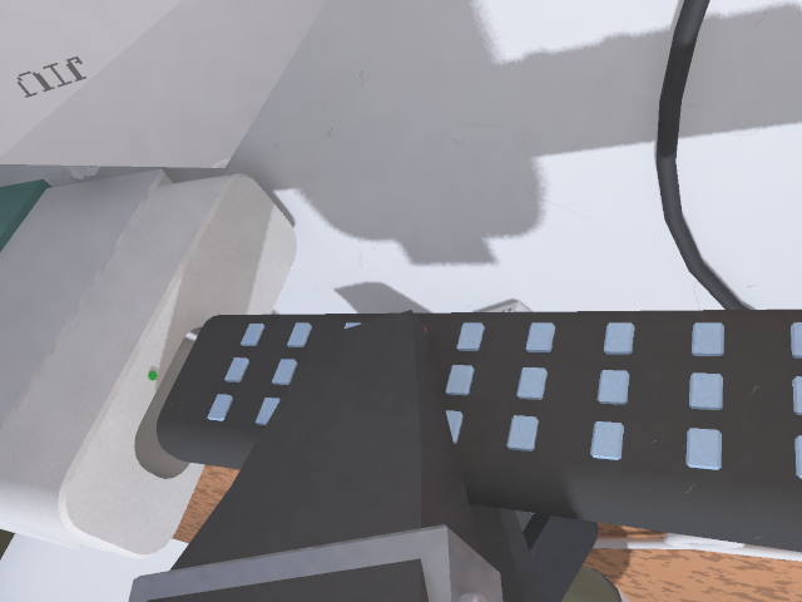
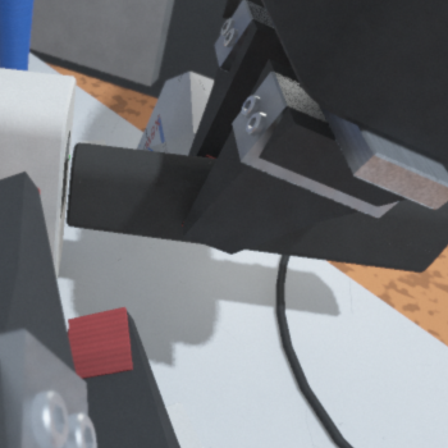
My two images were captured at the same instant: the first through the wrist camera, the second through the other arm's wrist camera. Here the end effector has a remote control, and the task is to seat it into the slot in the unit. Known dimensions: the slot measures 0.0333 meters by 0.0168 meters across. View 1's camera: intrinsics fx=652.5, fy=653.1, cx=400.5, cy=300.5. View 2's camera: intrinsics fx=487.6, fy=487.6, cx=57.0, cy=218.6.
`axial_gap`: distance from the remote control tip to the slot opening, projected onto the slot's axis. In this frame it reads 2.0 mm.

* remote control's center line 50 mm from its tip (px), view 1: [399, 398]
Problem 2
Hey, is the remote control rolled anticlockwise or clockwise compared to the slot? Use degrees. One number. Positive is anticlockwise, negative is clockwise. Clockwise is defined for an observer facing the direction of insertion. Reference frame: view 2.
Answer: 0
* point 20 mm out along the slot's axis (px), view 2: [122, 183]
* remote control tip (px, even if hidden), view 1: [201, 385]
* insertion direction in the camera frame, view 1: [-0.87, 0.02, 0.49]
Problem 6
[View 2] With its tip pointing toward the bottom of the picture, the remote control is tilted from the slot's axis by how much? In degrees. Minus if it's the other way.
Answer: 0
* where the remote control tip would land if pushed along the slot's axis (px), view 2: [64, 184]
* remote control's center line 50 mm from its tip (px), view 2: [213, 203]
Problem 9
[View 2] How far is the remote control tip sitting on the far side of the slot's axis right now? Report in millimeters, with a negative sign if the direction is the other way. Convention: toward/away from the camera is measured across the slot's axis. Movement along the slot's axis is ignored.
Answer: 2.3
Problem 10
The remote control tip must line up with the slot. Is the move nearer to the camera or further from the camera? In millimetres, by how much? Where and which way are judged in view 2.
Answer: nearer, 2.3 mm
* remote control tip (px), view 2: [70, 185]
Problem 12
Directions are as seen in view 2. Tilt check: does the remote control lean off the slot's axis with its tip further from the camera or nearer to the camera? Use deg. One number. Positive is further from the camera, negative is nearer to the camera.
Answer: 0
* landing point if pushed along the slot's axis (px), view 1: [194, 385]
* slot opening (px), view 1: [187, 400]
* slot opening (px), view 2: [65, 176]
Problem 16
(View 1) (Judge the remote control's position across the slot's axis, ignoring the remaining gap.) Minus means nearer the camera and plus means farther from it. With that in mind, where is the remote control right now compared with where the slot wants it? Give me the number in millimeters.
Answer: +1.6 mm
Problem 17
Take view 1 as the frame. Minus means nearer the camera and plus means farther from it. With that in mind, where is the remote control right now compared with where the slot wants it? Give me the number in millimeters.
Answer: +1.6 mm
